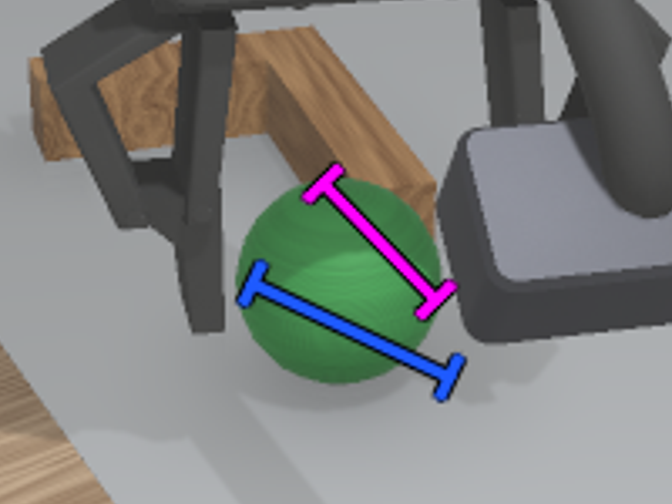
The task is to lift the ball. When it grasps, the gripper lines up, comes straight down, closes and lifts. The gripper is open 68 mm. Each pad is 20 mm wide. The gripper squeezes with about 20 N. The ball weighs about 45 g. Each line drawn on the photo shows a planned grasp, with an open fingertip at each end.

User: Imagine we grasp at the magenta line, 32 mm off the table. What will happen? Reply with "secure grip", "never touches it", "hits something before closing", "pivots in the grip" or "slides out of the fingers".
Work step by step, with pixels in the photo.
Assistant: Open fingertips: (323, 183) and (435, 300)
Way in: clear.
The fingers overlap it by 20 mm from their tips.
Width at the pads: 49 mm
Once gripped, the pads press on it about 15° from head-on.
Weight: about 45 g
Center of mass: (339, 280), 13 mm horizontally from the middle of where it's gripped
The pads can hold that.
Answer: secure grip
